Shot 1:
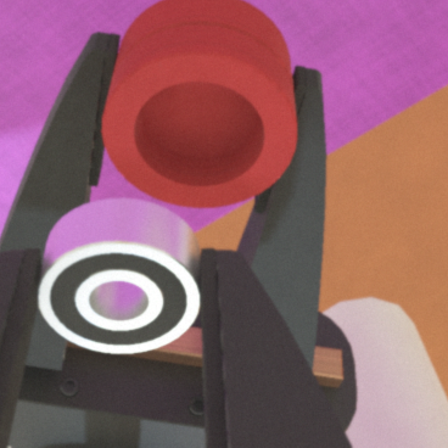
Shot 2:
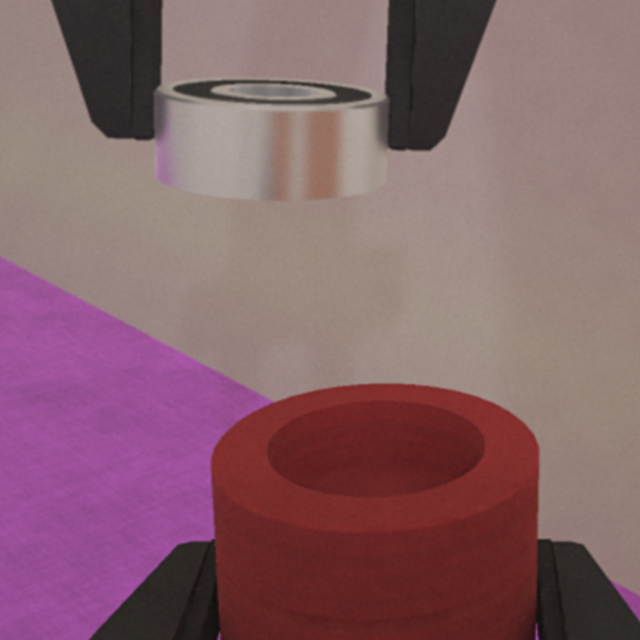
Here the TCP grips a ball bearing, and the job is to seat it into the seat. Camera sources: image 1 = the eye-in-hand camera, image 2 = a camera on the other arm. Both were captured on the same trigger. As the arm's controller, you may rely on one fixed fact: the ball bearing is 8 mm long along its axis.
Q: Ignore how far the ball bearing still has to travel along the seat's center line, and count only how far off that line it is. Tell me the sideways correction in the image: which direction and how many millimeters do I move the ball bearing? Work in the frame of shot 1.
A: Right, 10.0 mm
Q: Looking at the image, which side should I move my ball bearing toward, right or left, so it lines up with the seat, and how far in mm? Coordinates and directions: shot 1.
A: Right, 10.0 mm
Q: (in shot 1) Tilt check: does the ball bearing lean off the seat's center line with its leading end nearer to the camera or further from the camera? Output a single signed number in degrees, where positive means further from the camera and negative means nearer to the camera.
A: -1
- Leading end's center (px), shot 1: [123, 255]
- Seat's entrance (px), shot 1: [199, 135]
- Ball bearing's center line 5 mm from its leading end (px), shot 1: [120, 281]
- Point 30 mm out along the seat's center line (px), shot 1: [190, 261]
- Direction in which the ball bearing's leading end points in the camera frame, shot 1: [-0.01, -0.51, 0.86]
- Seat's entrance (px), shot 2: [376, 443]
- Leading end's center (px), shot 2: [272, 174]
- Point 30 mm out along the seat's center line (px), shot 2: [372, 171]
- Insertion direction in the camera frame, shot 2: [0.00, 0.97, 0.23]
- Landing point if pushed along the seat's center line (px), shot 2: [283, 448]
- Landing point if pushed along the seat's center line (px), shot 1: [143, 131]
